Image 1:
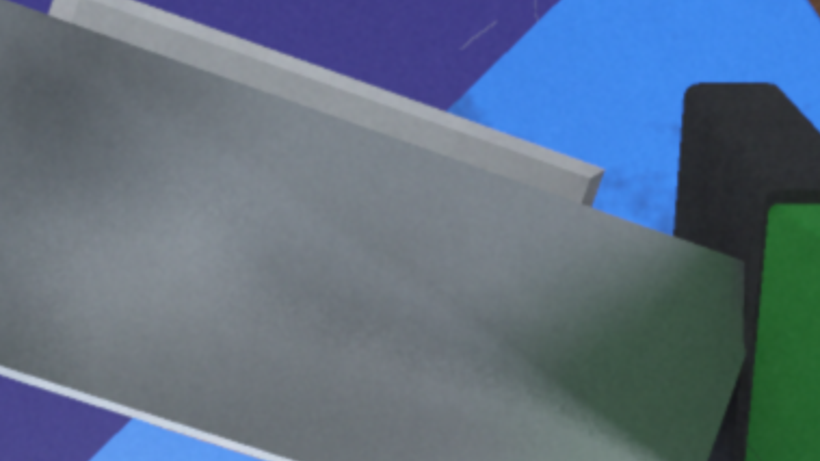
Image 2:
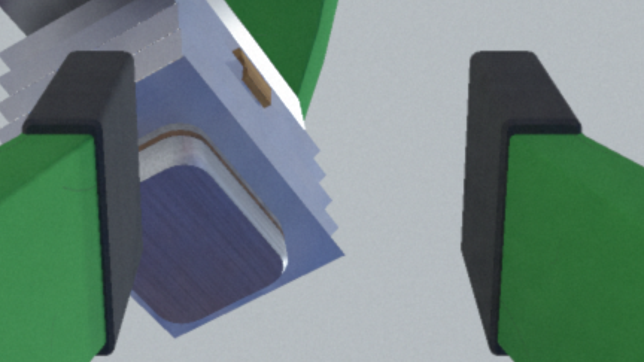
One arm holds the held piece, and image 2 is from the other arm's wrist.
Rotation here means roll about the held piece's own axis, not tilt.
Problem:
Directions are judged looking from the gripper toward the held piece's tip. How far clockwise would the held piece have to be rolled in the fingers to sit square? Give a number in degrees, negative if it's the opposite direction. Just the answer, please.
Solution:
-19

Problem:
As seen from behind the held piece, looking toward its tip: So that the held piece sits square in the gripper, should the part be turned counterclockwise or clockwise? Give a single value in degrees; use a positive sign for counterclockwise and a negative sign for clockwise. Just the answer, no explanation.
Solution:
19

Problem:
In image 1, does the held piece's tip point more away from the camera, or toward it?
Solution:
away
